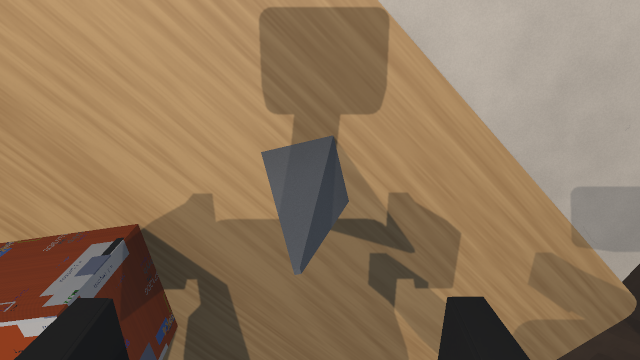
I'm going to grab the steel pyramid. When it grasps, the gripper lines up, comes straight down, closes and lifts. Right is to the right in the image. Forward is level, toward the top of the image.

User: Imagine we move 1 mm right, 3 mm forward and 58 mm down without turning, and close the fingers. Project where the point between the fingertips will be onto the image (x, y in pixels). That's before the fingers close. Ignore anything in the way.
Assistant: (298, 209)

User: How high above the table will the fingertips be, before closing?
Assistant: 60 mm

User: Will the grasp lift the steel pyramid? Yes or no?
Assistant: Yes

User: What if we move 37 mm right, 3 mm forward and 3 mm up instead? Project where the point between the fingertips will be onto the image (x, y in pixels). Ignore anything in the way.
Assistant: (442, 329)

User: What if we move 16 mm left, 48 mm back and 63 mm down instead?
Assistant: (263, 307)

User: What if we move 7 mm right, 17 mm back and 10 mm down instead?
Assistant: (310, 350)

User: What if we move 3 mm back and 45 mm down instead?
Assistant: (294, 241)
